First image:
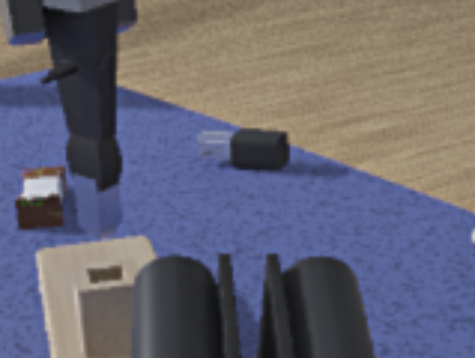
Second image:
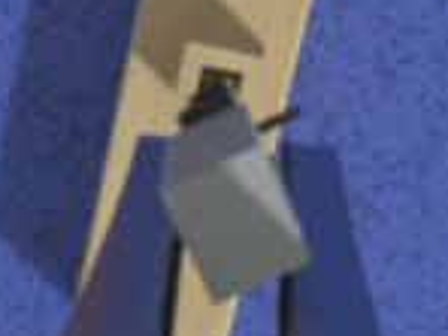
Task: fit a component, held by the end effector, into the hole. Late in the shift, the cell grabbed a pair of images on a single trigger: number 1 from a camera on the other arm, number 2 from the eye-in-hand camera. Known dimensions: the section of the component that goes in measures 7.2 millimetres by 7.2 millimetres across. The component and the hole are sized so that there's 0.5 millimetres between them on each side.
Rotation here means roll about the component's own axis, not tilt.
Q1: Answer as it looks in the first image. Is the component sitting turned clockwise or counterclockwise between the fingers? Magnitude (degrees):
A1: 28° counterclockwise

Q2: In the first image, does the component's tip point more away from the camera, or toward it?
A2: Away

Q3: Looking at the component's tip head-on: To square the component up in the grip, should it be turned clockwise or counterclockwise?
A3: Counterclockwise

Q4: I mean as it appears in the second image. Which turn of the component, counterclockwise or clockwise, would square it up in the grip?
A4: Clockwise
